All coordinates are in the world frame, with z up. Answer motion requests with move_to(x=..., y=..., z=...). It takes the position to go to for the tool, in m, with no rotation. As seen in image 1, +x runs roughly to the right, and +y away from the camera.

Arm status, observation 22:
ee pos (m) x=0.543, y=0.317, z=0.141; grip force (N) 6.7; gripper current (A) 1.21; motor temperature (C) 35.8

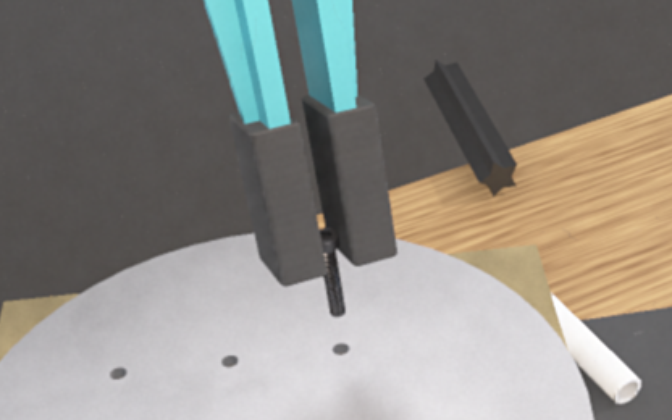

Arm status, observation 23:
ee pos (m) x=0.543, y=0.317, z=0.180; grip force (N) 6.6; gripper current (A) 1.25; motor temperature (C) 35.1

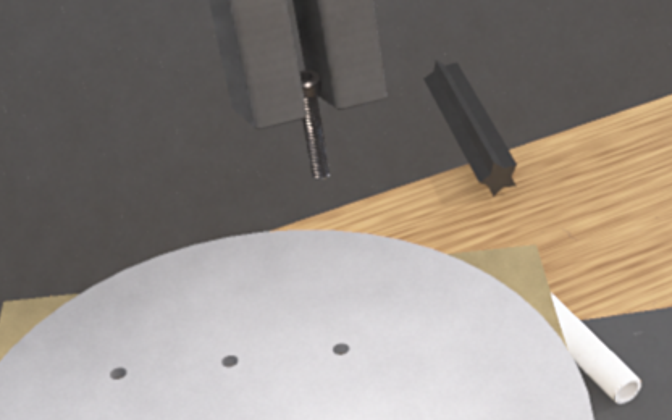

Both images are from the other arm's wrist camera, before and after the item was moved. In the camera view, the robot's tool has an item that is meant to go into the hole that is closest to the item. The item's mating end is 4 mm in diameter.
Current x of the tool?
0.543 m

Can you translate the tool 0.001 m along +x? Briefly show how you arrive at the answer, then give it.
Now at x=0.543, y=0.317, z=0.180
Move by x=0.001, y=0.000, z=0.000
x: 0.543 + 0.001 = 0.544
y: 0.317 + 0.000 = 0.317
z: 0.180 + 0.000 = 0.180
Answer: move_to(x=0.544, y=0.317, z=0.180)
